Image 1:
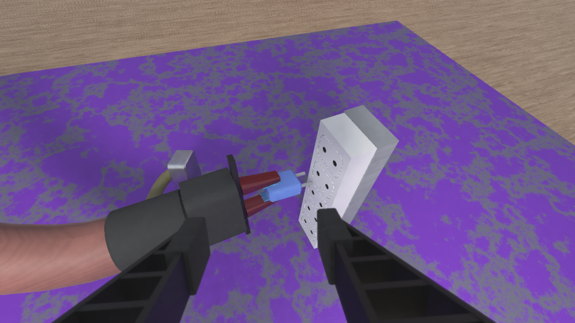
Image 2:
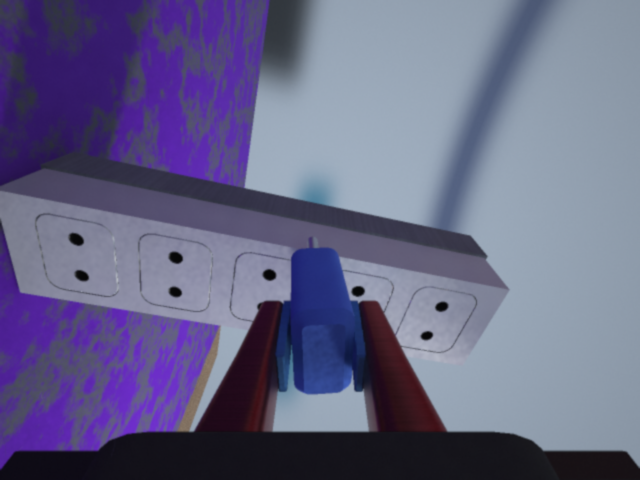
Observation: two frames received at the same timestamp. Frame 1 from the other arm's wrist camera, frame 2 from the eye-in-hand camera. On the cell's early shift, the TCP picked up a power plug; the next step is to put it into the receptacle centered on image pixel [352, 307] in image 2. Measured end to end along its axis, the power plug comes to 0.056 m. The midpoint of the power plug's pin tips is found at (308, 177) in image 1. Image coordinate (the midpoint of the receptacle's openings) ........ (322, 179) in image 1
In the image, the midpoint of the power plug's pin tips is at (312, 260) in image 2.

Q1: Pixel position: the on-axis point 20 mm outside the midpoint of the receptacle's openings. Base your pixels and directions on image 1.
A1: (306, 186)

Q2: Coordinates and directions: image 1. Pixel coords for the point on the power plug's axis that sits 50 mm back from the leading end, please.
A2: (270, 188)

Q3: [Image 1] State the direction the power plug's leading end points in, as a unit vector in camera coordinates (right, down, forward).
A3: [0.92, -0.23, 0.32]

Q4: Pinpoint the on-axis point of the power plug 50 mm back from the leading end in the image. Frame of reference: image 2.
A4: (322, 345)

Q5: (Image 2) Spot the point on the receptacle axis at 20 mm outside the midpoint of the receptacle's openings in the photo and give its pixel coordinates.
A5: (356, 338)

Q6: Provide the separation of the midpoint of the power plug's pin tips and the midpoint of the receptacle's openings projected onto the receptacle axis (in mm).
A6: 1.9 mm

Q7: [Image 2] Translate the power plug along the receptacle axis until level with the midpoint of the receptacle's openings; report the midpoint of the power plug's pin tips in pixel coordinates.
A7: (312, 258)

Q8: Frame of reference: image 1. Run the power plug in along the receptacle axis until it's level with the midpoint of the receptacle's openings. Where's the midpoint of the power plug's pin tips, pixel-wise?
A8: (309, 177)

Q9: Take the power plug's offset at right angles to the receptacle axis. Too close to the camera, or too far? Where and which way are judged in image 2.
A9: Too close.

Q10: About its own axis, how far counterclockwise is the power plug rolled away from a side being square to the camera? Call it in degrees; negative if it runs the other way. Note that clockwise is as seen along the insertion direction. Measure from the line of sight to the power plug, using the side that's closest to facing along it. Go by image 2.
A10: -5

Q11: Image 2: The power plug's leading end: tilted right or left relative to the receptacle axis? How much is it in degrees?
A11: Left, 5 deg

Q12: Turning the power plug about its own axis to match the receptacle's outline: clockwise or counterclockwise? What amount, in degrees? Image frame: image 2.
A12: Clockwise, 13 deg

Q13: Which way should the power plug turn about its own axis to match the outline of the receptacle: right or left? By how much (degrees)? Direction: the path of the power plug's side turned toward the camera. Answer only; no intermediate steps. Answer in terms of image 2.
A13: Right, 13 deg

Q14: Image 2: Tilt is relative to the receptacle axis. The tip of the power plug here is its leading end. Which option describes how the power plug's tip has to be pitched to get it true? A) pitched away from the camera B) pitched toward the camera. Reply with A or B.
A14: B

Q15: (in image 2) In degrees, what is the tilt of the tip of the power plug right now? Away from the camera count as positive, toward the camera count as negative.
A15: +2°

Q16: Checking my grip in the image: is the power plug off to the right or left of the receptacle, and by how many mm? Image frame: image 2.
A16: Left, 16.9 mm

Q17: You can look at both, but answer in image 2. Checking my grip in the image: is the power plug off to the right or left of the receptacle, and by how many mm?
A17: Left, 16.9 mm

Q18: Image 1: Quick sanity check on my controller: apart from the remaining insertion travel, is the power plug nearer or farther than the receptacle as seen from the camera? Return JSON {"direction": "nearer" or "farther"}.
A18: {"direction": "farther"}

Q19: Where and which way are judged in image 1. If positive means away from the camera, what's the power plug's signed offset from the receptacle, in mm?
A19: +31.7 mm
